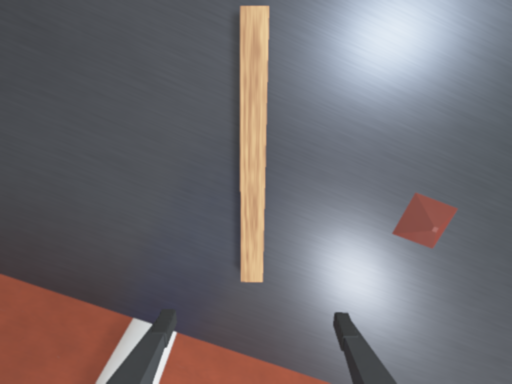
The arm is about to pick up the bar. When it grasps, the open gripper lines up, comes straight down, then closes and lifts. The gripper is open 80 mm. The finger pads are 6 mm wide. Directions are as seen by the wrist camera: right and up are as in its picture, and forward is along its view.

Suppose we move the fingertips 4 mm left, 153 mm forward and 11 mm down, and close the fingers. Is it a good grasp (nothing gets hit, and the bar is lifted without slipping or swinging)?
Yes.

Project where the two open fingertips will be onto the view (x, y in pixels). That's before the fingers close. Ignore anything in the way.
(212, 263) and (289, 265)

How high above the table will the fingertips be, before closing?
6 mm

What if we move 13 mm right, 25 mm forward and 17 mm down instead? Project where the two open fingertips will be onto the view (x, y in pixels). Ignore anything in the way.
(210, 325) and (344, 328)

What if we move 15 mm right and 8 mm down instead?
(206, 330) and (363, 333)
